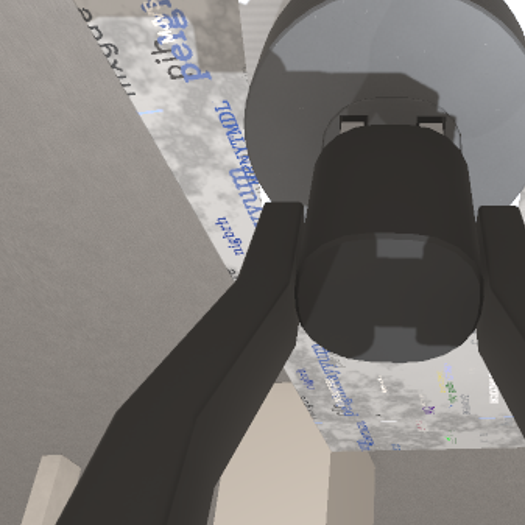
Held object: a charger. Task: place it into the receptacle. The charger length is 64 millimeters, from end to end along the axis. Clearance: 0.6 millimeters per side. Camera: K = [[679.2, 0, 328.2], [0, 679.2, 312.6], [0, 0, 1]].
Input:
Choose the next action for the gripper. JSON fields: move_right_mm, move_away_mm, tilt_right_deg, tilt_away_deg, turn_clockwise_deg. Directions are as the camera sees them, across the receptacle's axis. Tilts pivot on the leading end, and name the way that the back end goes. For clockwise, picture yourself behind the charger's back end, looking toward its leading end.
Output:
{"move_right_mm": 0.2, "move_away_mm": 0.0, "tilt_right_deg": 0, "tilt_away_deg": 0, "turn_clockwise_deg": 0}
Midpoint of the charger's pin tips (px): [390, 157]
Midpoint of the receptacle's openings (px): [391, 154]
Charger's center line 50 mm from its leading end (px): [388, 265]
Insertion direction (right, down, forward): [0.07, -0.69, 0.72]
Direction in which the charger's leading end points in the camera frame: [0.07, -0.69, 0.72]
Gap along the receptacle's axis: 1.5 mm
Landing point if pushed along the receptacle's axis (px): [390, 154]
